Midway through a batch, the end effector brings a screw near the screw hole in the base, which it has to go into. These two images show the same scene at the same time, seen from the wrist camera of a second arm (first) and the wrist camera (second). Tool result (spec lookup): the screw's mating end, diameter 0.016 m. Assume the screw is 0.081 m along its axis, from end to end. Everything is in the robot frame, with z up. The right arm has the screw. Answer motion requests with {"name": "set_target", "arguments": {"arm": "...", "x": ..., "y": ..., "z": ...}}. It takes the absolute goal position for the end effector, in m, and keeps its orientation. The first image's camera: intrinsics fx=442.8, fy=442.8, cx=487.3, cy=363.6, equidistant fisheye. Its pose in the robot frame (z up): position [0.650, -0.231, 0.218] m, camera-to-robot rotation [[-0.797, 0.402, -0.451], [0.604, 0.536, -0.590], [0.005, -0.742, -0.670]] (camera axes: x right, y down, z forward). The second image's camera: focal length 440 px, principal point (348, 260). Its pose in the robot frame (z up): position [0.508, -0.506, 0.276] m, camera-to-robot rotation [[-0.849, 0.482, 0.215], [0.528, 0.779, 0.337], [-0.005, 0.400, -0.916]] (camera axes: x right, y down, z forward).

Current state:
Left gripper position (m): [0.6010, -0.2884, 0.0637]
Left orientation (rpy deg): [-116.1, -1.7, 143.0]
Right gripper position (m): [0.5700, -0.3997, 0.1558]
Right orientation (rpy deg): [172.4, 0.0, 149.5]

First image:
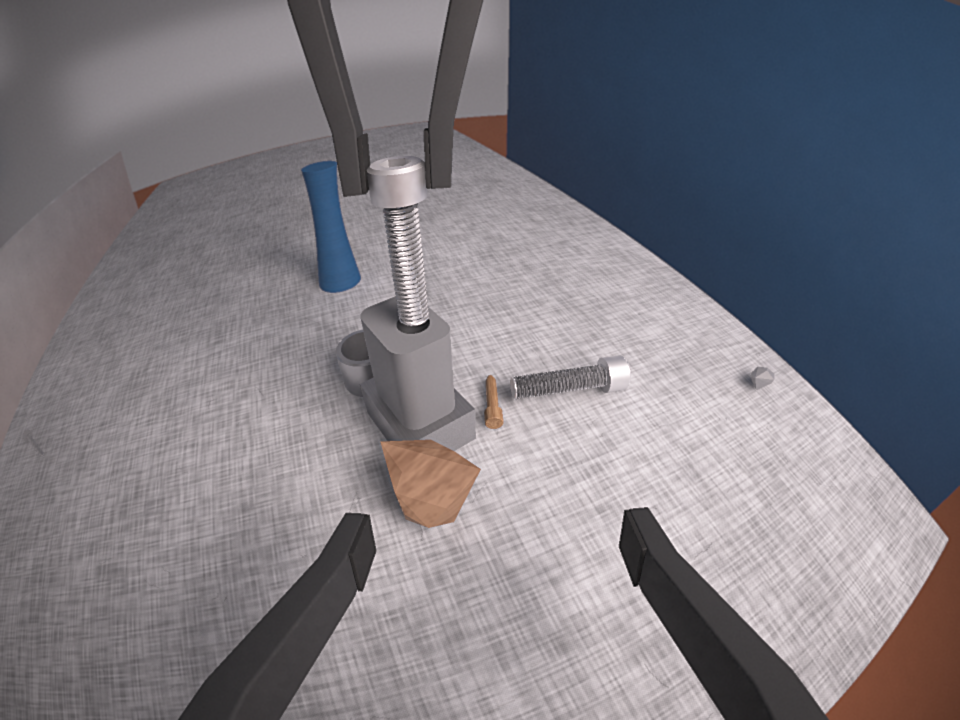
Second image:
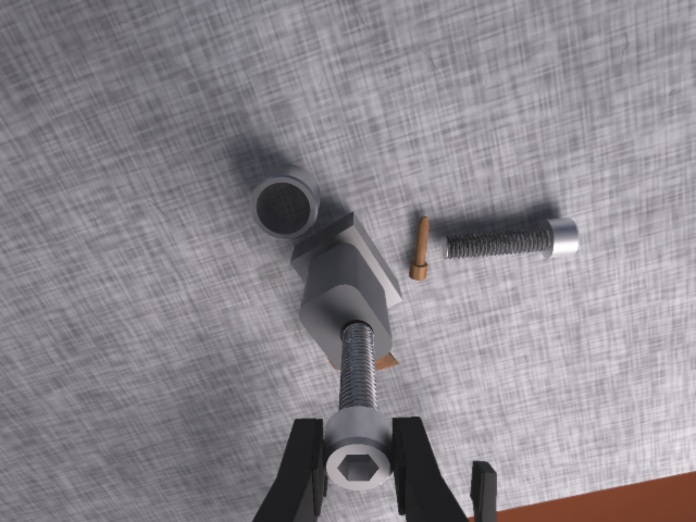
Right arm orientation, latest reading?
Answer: [172.4, 0.0, 149.5]

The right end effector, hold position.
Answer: {"name": "set_target", "arguments": {"arm": "right", "x": 0.5700, "y": -0.3997, "z": 0.1558}}

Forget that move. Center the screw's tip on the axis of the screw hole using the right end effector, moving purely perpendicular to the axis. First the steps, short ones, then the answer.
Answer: Now at [0.5700, -0.3997, 0.1558]
Move by [0.0013, 0.0007, 0.0000]
x: 0.5700 + 0.0013 = 0.5713
y: -0.3997 + 0.0007 = -0.3990
z: 0.1558 + 0.0000 = 0.1558
Answer: {"name": "set_target", "arguments": {"arm": "right", "x": 0.5713, "y": -0.3990, "z": 0.1558}}
